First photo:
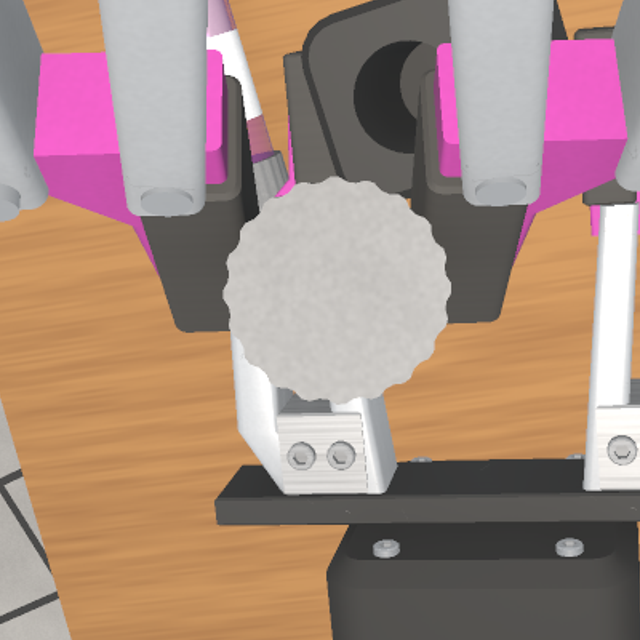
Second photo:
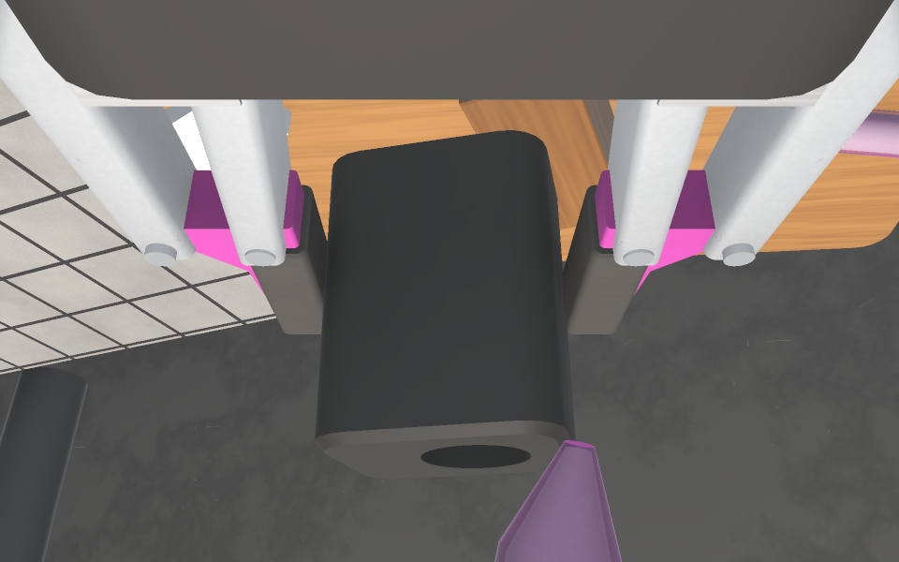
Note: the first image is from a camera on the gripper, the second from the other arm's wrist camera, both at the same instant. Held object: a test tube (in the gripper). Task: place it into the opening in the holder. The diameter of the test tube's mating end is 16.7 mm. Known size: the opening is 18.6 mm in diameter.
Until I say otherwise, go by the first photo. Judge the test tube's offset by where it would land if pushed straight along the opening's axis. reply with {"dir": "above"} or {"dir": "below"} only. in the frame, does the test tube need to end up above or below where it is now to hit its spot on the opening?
{"dir": "above"}
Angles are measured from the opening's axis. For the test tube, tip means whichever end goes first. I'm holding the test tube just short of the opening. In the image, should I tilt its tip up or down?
Up
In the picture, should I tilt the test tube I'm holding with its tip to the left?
No
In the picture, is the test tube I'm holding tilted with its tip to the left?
Yes
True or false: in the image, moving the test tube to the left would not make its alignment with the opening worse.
False
